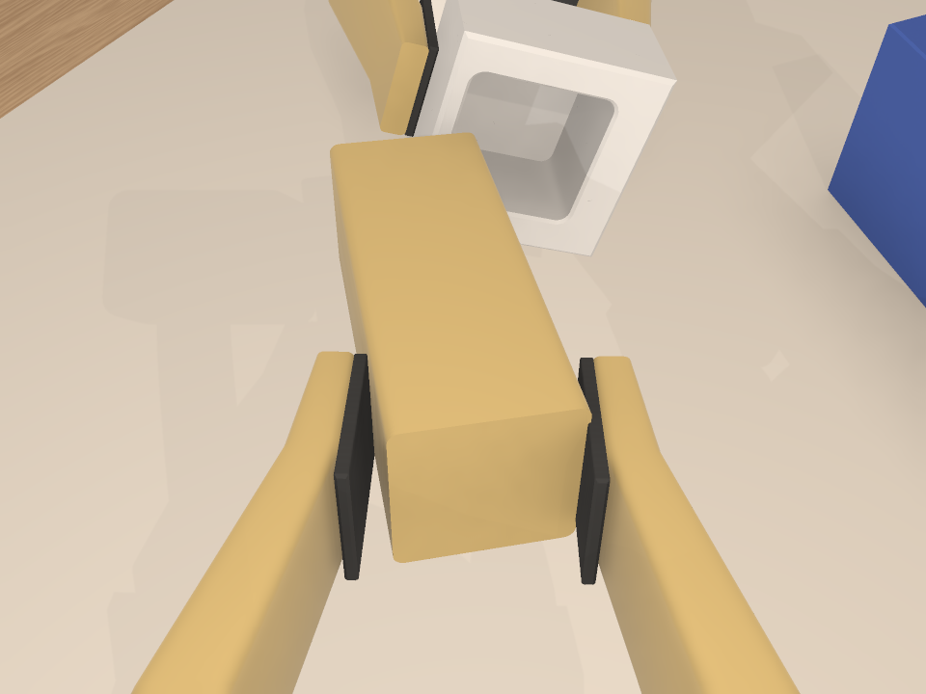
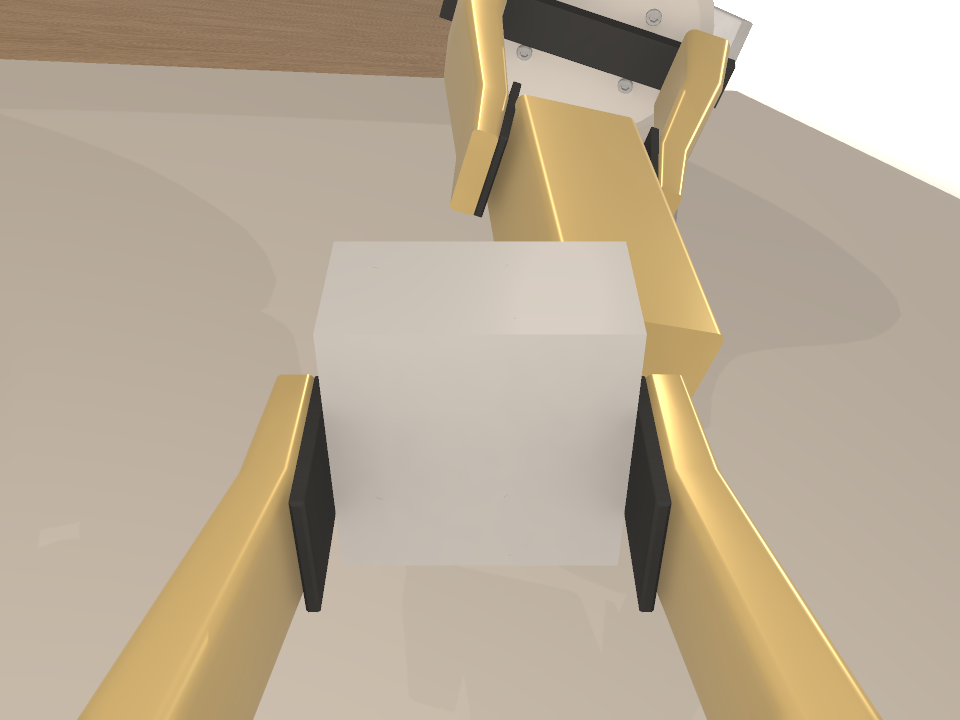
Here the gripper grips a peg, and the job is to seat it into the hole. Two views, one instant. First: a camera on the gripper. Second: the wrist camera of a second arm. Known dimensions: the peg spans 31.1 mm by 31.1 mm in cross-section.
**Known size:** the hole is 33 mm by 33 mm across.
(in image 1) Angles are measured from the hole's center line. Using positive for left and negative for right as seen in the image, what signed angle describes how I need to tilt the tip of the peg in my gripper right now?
-6.4°
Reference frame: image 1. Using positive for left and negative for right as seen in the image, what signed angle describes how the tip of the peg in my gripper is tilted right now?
6.4°
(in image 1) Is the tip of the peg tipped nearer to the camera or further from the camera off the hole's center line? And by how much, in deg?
1.8° further
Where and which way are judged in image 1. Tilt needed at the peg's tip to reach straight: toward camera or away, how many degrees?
Toward, 1.8°
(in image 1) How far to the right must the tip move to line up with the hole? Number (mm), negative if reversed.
27.5
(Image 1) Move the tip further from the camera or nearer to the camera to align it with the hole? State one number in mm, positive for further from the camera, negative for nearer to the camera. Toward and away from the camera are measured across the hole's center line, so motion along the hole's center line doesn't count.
-1.6
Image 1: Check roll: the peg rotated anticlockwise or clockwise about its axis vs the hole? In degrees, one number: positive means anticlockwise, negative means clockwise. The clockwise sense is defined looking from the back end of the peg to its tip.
15.3
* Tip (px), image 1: (405, 201)
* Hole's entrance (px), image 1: (523, 153)
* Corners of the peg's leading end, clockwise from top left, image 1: (328, 144), (476, 131), (473, 250), (339, 265)
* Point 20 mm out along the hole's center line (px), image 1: (536, 206)
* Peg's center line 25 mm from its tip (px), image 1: (424, 268)
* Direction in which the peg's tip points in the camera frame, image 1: [-0.20, -0.65, 0.73]
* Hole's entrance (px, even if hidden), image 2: (496, 355)
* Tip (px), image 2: (621, 383)
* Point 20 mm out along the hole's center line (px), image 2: (495, 293)
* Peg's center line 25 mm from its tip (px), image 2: (598, 302)
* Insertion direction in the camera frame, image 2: [0.00, 0.61, -0.79]
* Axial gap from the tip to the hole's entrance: 7.9 mm
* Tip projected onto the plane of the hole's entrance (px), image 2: (626, 409)
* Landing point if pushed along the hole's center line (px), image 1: (403, 180)
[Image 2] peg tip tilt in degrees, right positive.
4.4
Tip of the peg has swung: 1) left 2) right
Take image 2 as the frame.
2
